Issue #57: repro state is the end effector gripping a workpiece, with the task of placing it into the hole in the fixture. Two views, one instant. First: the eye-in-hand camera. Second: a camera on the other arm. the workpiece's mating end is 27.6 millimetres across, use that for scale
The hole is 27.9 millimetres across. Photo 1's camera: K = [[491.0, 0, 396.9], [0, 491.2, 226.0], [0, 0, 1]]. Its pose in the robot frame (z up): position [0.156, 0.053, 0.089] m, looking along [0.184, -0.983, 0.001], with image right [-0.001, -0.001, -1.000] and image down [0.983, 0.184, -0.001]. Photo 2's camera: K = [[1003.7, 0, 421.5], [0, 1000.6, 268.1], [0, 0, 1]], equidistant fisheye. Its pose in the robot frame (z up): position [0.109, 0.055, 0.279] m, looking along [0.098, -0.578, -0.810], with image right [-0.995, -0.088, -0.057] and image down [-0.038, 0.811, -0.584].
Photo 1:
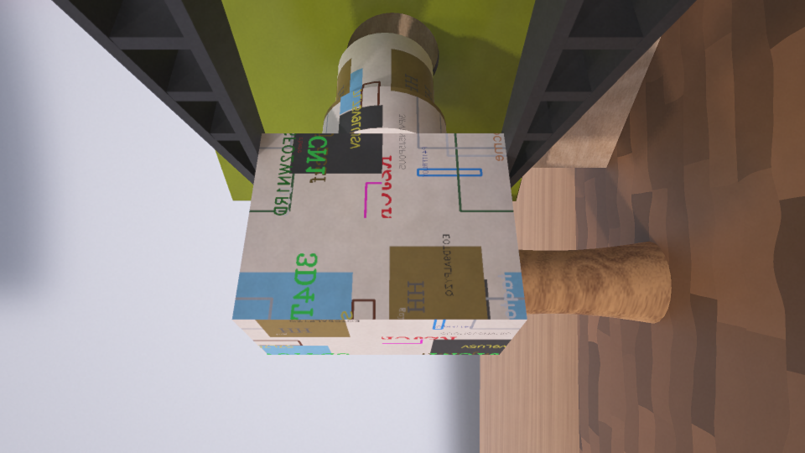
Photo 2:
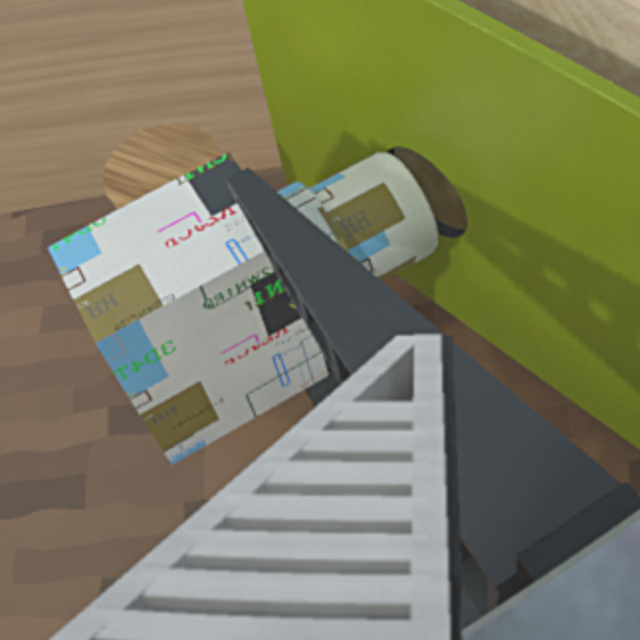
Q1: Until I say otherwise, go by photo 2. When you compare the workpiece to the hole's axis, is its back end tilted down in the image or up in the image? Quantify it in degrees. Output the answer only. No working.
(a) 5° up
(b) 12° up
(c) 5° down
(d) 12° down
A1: b
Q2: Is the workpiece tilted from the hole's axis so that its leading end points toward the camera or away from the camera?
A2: Toward
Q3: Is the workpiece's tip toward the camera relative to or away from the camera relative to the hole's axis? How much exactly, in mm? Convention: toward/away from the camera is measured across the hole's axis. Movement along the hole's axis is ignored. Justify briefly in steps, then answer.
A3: Photo 2: leading end at (408, 201), hole at (424, 193)
Photo 1: leading end at (385, 68), hole at (392, 58)
Let g be the gap along the axis, d the offset away from photo 2's camera, and s the offset downward in photo 2
s ≈ -1.1 mm
In photo 2 it looks 4.4 mm out along the axis: 0.89 g + 0.45 d = 4.4
In photo 1 it looks -2.0 mm across the axis (right is positive): 0.86 d + 0.51 s = -2.0
Solving: g = 5.8 mm, d = -1.7 mm
So: 1.7 mm toward
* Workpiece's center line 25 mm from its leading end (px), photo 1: (384, 137)
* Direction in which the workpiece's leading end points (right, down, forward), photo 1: [0.00, -0.89, 0.46]
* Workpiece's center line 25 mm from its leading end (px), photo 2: (318, 249)
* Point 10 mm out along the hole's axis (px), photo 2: (396, 217)
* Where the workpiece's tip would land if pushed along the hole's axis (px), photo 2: (424, 187)
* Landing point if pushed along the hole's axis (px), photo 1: (386, 58)
